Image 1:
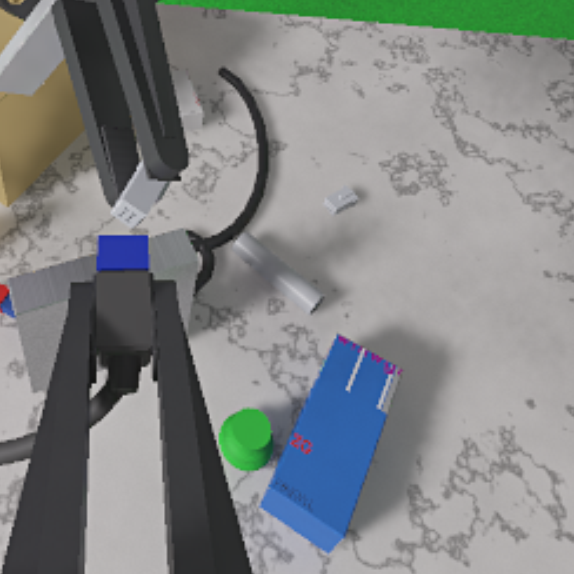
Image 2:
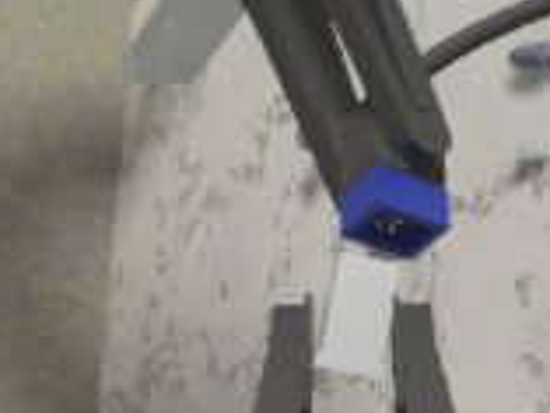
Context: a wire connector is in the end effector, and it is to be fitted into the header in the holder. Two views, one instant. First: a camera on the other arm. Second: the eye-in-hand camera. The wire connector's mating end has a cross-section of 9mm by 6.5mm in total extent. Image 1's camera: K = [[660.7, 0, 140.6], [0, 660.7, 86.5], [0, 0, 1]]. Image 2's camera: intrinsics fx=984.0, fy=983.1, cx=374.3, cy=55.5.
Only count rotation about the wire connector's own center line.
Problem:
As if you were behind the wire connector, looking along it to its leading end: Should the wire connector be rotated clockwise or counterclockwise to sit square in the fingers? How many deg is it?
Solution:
counterclockwise, 9 degrees
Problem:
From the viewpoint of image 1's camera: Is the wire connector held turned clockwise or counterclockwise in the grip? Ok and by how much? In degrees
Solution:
counterclockwise, 9 degrees
